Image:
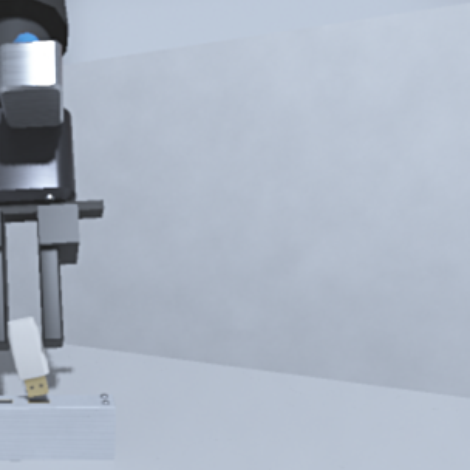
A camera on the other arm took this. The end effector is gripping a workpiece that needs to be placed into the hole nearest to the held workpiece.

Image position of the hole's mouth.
(39,401)

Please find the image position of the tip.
(38,394)

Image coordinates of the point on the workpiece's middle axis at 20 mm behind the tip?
(30,362)

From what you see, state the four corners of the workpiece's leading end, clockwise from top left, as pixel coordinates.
(28,394), (48,390), (49,393), (28,397)

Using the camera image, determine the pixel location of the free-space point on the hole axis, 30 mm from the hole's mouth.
(37,352)

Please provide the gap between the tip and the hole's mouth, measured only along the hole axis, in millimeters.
4.6

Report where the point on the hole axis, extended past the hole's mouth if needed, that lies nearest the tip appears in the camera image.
(38,394)

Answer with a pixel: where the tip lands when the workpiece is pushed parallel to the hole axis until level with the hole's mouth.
(39,401)

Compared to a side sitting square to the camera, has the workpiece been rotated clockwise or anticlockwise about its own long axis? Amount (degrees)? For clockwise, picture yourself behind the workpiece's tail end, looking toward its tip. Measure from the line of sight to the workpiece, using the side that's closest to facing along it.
Unclear from this view: somewhere between 12° clockwise and 24° anticlockwise. A closer look or another angle would help.

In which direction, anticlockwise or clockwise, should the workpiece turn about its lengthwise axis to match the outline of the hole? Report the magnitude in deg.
Unclear from this view: probably between 12° clockwise and 23° anticlockwise. A closer look or another angle would help.

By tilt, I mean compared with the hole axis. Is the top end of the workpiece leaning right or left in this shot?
Left.

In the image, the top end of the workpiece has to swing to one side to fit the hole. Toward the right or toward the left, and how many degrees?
Toward the right, 11°
